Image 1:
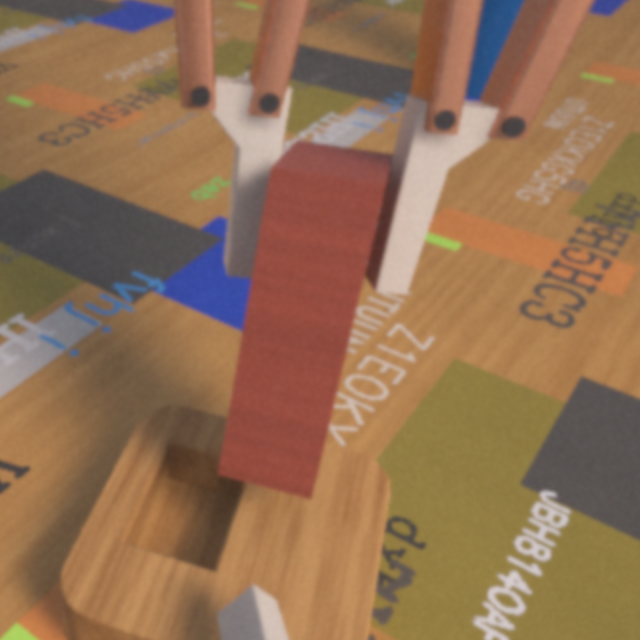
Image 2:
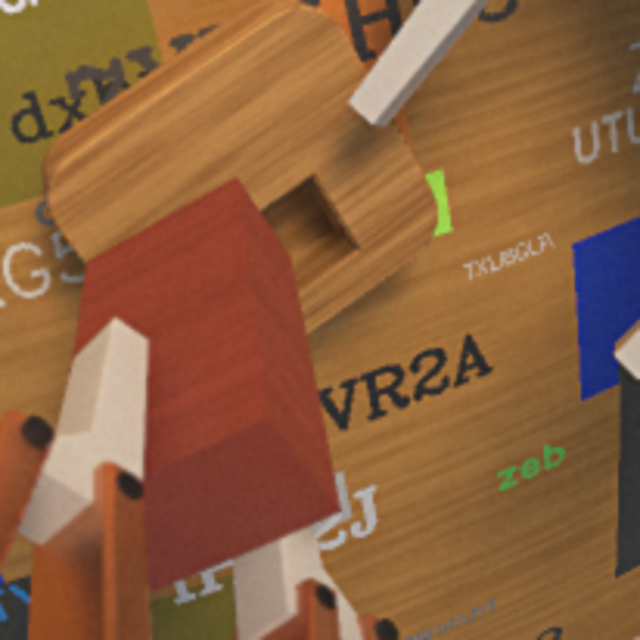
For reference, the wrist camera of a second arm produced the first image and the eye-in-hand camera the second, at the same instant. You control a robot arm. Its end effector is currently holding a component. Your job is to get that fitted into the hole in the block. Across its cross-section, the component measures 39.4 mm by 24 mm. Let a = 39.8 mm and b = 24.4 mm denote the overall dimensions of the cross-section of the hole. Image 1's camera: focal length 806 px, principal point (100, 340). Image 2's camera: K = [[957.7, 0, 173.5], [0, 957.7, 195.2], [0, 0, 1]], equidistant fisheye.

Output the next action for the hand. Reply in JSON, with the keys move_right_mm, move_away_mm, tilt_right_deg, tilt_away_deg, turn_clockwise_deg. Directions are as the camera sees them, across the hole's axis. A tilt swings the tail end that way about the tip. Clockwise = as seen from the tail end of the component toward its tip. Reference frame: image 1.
{"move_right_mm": -21.4, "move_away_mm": -12.2, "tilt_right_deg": -2, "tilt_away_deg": -14, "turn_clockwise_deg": 0}
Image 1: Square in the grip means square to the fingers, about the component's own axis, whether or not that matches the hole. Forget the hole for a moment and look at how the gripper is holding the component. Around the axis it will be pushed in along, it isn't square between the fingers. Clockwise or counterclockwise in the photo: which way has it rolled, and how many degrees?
clockwise, 17 degrees
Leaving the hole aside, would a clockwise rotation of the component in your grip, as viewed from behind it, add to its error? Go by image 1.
Yes
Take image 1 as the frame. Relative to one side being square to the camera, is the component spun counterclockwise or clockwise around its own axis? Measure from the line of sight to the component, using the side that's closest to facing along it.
clockwise
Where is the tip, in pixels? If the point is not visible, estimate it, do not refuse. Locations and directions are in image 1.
(276, 449)
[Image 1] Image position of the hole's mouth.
(190, 499)
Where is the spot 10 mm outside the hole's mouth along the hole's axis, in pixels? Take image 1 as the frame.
(192, 474)
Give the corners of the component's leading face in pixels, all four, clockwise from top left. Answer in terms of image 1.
(248, 407), (329, 428), (311, 500), (217, 474)
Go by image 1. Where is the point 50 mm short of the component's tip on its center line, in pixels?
(311, 279)
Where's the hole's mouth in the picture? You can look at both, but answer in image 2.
(270, 261)
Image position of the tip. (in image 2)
(189, 259)
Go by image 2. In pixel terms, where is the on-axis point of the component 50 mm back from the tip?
(192, 399)
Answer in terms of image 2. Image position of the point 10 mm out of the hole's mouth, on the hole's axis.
(283, 278)
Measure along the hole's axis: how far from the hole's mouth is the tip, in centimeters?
1.22 cm
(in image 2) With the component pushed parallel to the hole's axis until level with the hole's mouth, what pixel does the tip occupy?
(177, 239)
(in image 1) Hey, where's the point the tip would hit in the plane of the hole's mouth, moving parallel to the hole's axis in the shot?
(271, 480)
